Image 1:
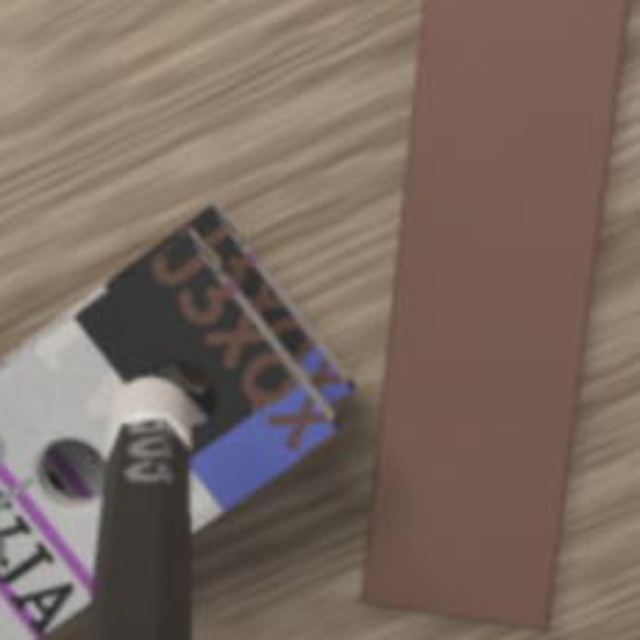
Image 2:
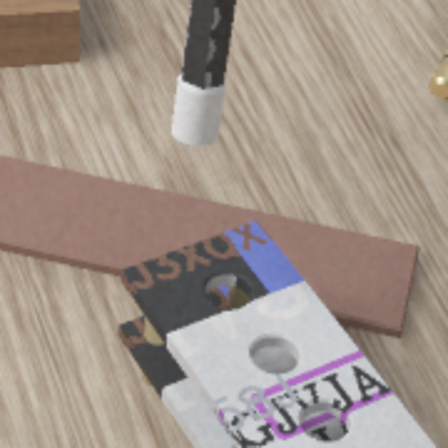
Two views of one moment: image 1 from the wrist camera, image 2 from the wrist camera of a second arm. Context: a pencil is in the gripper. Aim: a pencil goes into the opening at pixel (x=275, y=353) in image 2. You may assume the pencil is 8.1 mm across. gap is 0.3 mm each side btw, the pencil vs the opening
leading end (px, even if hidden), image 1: (150, 412)
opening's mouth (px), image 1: (71, 475)
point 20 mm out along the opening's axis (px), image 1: (26, 537)
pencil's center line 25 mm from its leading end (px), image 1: (145, 508)
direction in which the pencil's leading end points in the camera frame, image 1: [0.01, -0.24, 0.97]
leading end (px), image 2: (194, 138)
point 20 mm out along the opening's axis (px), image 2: (288, 278)
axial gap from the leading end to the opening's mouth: 32.9 mm
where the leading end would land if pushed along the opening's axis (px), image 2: (182, 268)
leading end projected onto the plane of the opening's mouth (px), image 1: (209, 326)
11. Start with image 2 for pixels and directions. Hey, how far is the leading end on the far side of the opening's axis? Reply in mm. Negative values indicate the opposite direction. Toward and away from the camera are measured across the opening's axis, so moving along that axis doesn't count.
17.6
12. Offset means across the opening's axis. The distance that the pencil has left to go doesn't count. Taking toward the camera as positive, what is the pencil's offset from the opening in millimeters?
-17.6 mm
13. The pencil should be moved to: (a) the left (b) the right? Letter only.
b
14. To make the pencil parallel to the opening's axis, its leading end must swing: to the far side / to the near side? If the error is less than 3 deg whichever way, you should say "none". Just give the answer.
far side
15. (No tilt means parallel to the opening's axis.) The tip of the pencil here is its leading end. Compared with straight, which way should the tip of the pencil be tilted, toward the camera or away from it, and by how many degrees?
Away from the camera, 11°
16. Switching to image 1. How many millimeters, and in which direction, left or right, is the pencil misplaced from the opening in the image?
16.7 mm, right
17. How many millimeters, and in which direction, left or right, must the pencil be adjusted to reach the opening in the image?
16.7 mm, left
